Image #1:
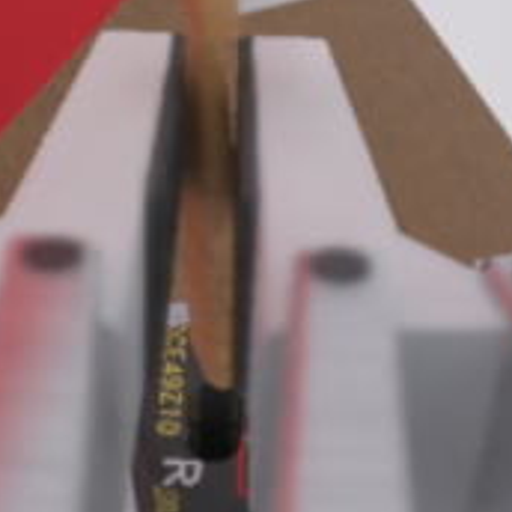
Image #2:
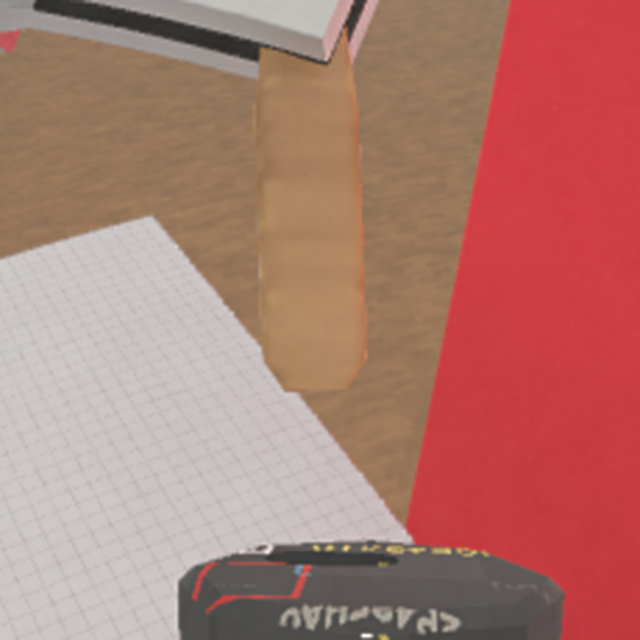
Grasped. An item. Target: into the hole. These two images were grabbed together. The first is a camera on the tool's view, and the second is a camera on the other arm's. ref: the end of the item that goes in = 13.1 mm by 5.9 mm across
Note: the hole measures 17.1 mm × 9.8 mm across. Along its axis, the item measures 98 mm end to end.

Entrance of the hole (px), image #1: (214,421)
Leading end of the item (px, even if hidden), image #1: (216,366)
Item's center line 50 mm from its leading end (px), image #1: (208,156)
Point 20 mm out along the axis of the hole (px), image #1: (215,359)
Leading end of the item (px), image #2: (316,391)
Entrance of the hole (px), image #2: (331,558)
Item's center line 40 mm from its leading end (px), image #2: (306,84)
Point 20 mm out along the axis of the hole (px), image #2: (334,401)
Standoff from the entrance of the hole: 21 mm
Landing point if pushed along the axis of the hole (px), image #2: (313,558)
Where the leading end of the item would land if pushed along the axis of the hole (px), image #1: (215,432)
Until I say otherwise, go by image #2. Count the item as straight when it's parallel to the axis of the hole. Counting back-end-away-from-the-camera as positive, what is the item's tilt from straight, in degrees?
2 degrees
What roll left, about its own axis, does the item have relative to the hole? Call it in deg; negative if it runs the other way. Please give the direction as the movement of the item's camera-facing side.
-22
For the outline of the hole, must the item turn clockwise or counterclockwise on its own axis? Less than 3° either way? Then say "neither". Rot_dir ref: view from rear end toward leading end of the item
Clockwise
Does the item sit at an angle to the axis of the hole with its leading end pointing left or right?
Right
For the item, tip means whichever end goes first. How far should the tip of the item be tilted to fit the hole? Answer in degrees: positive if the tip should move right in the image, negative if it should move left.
-3°
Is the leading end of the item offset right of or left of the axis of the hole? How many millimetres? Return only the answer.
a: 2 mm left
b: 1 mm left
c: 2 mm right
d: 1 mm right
a
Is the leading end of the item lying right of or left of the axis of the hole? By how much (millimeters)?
Left, 2 mm
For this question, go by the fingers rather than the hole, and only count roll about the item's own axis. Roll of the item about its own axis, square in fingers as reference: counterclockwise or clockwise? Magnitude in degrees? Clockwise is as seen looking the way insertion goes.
Counterclockwise, 22°
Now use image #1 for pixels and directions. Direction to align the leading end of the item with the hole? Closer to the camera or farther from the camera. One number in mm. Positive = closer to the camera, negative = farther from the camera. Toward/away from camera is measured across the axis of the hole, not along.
-2
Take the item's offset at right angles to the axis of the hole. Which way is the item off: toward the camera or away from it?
Toward the camera, 2 mm.
